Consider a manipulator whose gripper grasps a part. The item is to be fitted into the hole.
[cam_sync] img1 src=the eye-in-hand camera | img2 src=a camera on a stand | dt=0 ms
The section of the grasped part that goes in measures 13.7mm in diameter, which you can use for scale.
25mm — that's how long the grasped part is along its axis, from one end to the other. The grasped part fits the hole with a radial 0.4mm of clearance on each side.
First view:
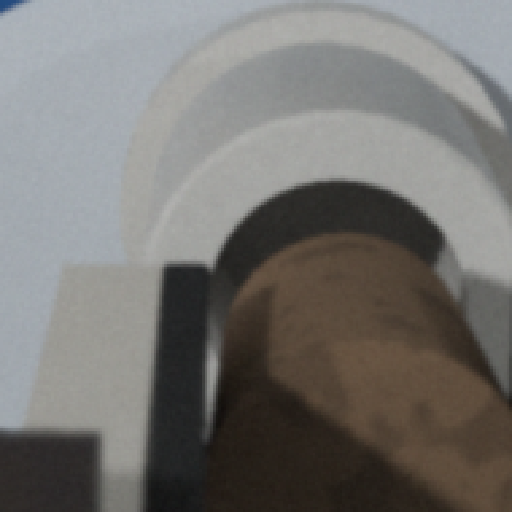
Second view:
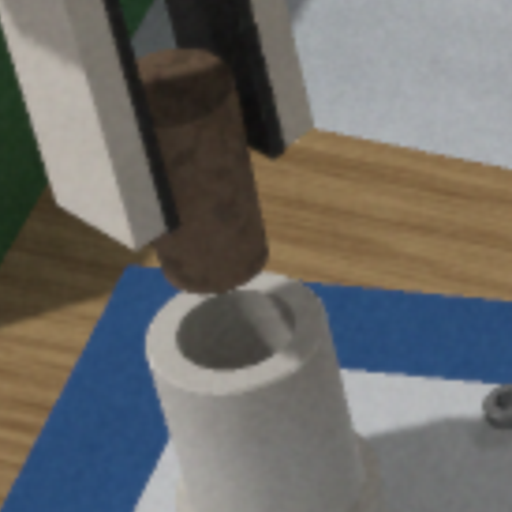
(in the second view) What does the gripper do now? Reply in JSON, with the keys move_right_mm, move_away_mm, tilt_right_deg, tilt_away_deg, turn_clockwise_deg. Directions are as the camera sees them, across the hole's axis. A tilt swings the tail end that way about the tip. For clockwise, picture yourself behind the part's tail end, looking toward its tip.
{"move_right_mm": 0.1, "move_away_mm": -0.2, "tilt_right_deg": 0, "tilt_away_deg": 0, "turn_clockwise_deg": 0}
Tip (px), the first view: [345, 355]
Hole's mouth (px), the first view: [336, 308]
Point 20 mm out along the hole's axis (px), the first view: [352, 410]
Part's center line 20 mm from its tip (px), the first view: [364, 473]
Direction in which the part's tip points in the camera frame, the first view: [0.00, -0.09, 1.00]
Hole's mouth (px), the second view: [235, 329]
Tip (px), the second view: [215, 259]
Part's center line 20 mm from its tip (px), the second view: [179, 123]
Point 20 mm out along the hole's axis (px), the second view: [200, 199]
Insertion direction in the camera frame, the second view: [0.05, 0.66, 0.75]
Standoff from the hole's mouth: 11 mm
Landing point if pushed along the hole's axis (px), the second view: [234, 328]
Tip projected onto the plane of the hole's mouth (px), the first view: [336, 304]
